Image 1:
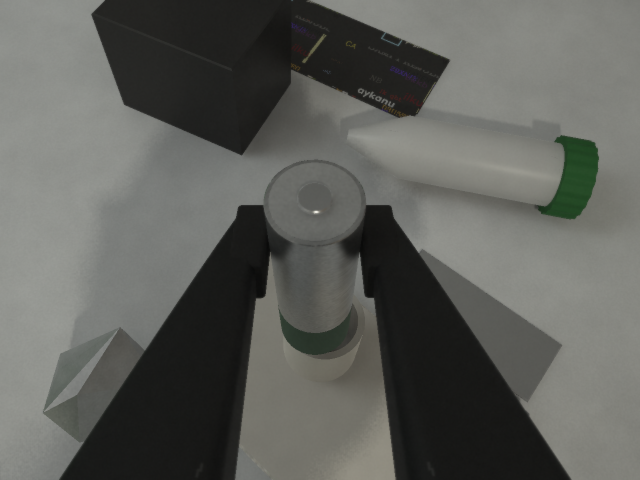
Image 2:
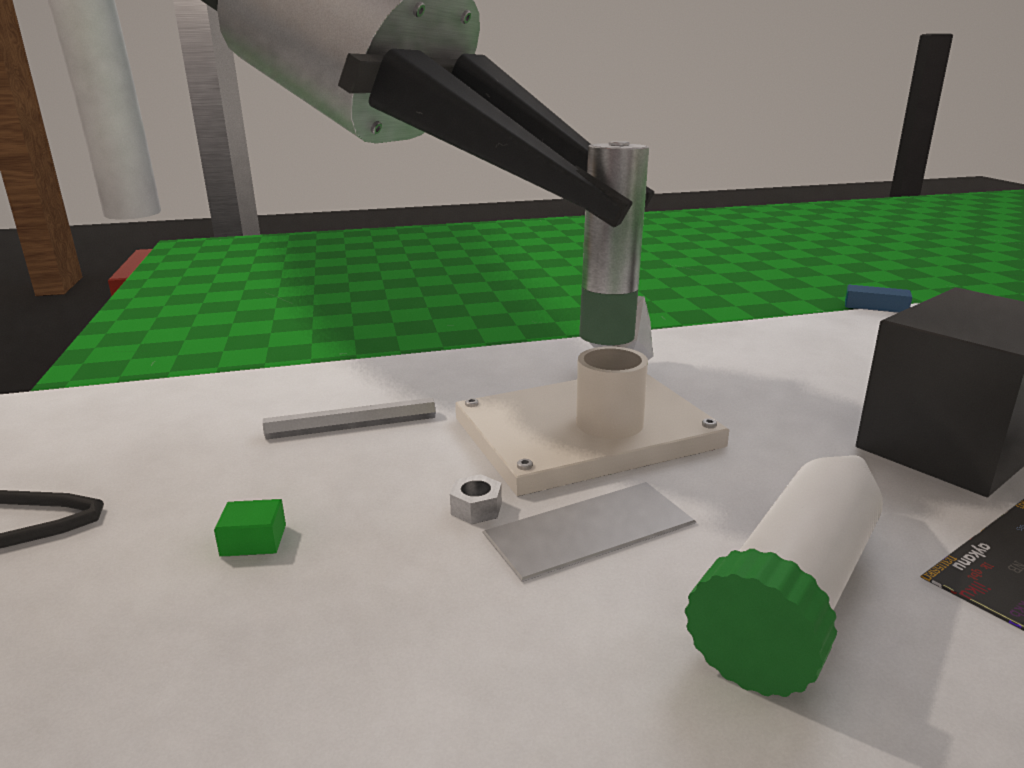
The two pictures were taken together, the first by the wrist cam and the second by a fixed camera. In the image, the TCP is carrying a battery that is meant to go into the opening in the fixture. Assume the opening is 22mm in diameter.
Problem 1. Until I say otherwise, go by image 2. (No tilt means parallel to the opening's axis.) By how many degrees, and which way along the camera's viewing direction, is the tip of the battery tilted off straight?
2° toward the camera

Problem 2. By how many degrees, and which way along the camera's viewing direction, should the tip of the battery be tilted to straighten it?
2° away from the camera

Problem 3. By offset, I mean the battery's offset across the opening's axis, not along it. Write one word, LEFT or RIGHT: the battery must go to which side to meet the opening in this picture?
RIGHT

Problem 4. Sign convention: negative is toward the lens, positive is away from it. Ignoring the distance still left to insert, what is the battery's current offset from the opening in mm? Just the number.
4.2

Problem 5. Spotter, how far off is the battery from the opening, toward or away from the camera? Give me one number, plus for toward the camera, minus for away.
-4.2 mm
